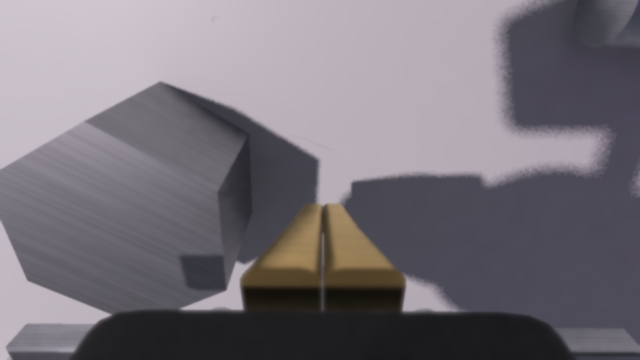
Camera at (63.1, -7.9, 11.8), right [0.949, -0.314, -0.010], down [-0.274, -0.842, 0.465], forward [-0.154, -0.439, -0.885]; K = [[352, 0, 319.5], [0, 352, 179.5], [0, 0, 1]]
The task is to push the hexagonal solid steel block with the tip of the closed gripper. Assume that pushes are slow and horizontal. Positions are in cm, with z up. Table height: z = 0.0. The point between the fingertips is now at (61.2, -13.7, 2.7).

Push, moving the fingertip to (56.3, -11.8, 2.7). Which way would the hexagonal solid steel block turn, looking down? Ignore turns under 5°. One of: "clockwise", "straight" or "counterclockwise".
straight

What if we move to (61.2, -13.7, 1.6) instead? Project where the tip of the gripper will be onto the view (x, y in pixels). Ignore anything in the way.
(323, 200)

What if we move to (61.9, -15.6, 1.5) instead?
(359, 235)

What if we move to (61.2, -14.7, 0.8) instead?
(331, 209)
